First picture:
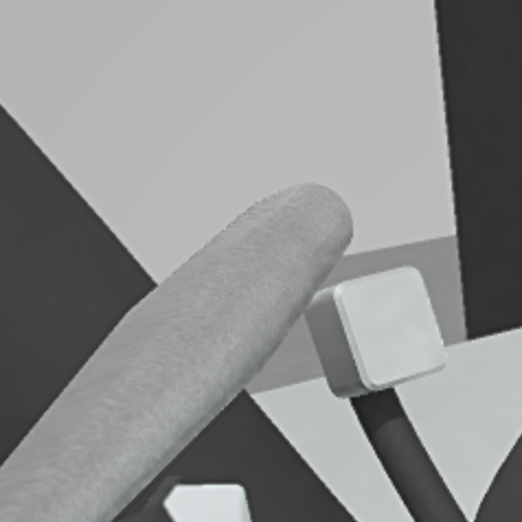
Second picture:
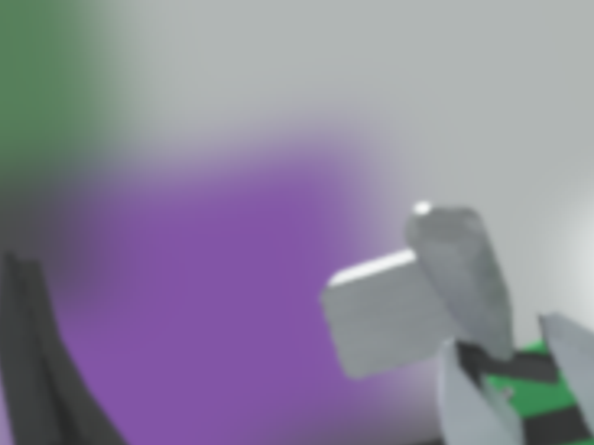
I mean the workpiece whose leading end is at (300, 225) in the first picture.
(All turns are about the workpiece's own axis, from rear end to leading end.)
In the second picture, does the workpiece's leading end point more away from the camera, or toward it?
Toward

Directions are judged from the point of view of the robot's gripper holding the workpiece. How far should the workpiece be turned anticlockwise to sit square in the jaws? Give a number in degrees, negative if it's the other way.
-21

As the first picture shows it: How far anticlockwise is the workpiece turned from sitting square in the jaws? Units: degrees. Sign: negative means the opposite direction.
+21

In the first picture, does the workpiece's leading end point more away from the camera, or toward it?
Away
